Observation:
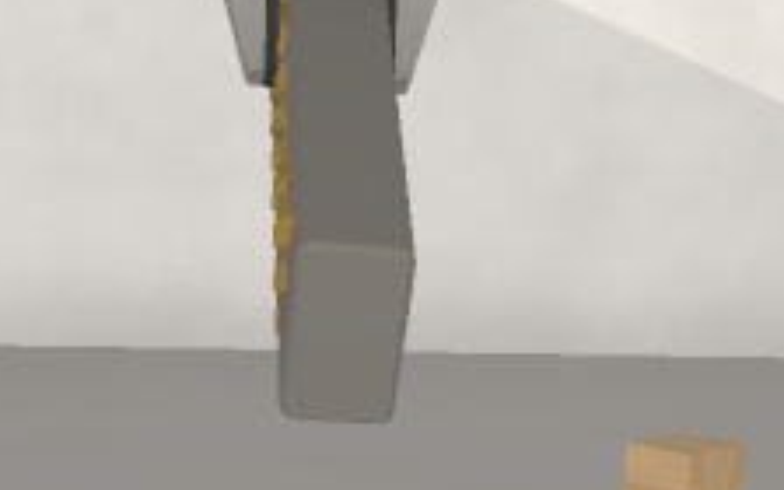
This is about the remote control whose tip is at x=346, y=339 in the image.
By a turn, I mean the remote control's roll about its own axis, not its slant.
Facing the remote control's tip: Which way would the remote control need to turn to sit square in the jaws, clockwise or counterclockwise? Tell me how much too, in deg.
counterclockwise, 2.8 deg
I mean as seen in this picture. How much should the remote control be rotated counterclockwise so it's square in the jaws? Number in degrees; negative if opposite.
+2.8
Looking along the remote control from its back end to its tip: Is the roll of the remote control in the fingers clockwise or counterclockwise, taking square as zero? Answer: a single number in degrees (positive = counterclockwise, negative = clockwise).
+2.8
